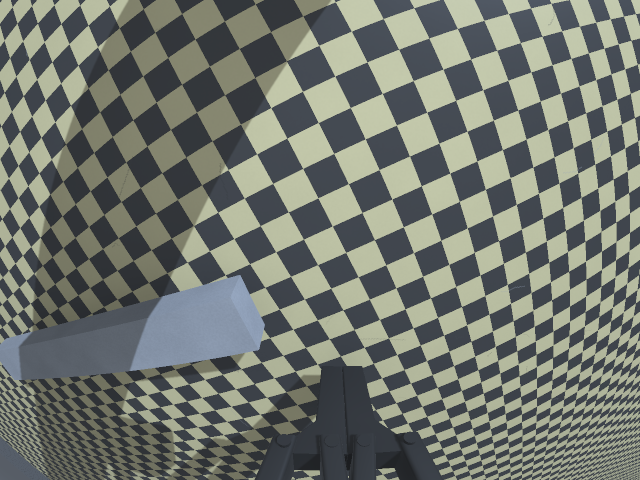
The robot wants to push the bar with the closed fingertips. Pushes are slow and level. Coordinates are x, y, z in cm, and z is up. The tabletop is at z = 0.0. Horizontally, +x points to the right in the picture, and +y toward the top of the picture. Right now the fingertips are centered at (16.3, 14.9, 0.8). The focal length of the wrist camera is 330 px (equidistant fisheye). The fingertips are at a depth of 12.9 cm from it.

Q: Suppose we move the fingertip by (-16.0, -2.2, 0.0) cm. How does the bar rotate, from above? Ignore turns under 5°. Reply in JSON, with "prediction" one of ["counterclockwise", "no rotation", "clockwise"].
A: {"prediction": "no rotation"}

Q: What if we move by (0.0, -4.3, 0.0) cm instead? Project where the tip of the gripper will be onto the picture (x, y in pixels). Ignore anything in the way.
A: (337, 432)
